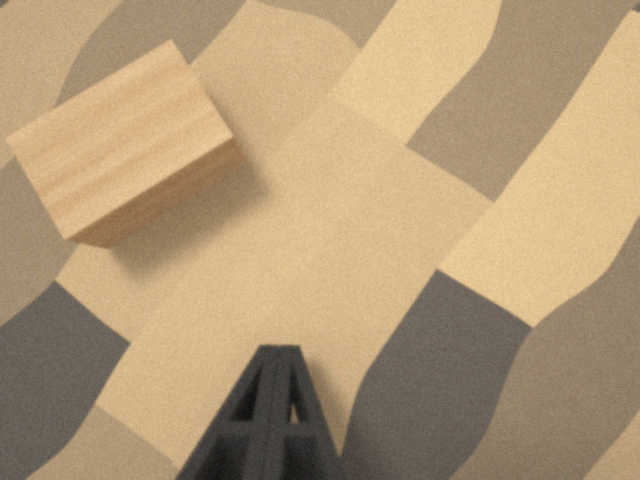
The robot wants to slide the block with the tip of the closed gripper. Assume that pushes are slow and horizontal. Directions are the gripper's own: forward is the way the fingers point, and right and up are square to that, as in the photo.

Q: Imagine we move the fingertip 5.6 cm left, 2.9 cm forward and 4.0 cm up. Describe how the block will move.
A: It slides, and turns clockwise by about 50° (seen from above).

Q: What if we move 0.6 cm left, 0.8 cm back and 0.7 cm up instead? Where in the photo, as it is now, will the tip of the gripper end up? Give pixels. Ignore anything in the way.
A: (249, 367)
